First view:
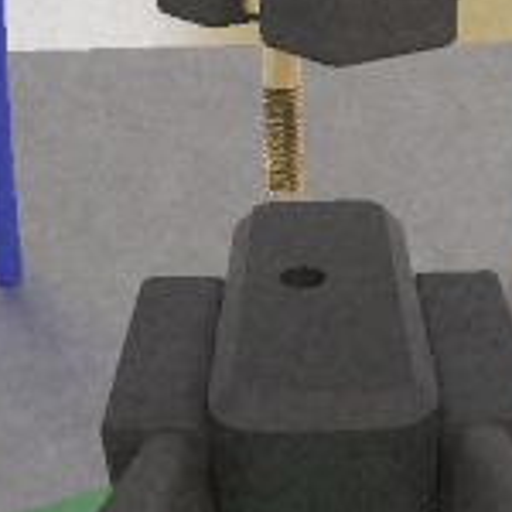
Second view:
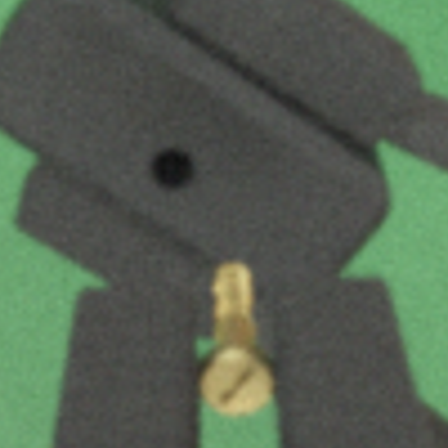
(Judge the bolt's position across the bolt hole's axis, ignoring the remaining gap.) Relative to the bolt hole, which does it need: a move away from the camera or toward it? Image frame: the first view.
away

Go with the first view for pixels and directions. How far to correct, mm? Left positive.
-1.2 mm

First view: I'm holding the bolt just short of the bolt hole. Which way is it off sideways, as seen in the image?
Left.

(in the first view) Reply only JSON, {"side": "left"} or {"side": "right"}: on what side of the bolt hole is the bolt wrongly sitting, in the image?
{"side": "left"}
